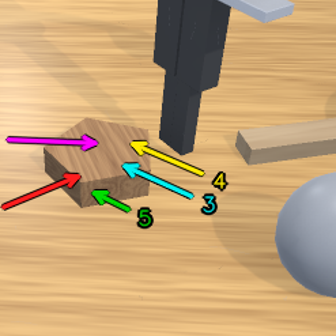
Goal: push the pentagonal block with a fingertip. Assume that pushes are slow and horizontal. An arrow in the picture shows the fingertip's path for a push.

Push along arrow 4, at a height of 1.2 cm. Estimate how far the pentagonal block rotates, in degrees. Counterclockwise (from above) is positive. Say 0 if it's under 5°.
27

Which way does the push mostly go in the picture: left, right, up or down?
left

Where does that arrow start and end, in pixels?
From (201, 173) to (133, 144)
